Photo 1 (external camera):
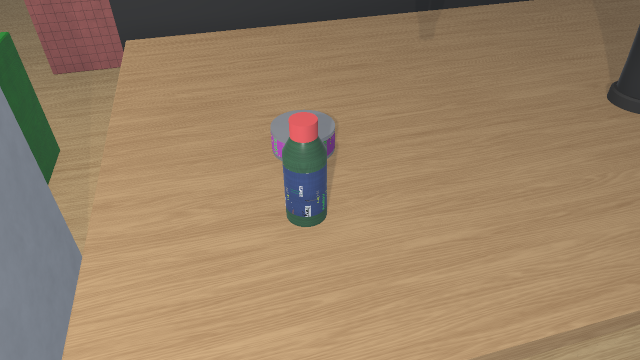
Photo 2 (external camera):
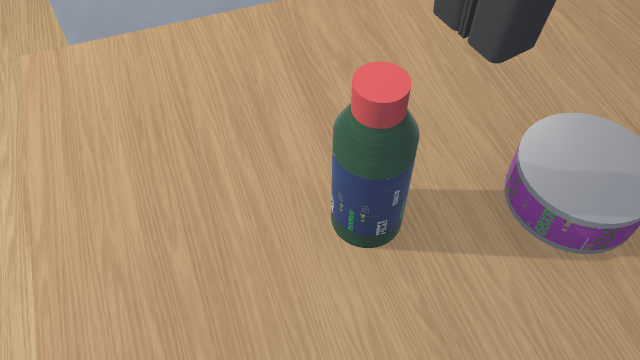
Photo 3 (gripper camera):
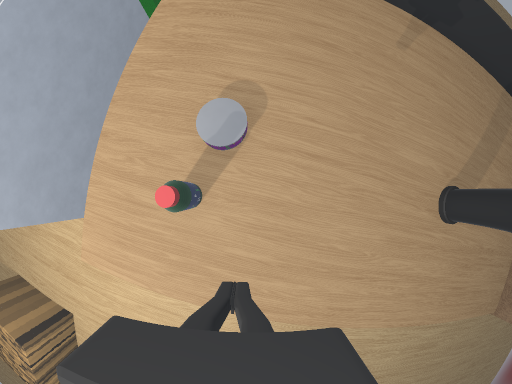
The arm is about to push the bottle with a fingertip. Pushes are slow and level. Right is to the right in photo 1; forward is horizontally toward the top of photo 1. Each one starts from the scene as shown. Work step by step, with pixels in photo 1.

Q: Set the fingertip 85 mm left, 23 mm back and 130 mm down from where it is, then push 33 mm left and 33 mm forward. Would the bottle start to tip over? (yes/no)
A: Center of mass: (305, 175)
Path: (334, 139) to (299, 121)
The push is 114 mm up, and the edge of the base is 23 mm past the center of mass.
Tipping takes table friction over about 0.2, and most tables have more.
Answer: yes

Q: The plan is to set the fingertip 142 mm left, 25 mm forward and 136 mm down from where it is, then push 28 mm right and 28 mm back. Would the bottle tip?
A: Center of mass: (305, 175)
Path: (276, 119) to (303, 133)
The push is 108 mm up, and the edge of the base is 23 mm past the center of mass.
Tipping takes table friction over about 0.2, and most tables have more.
Answer: Yes
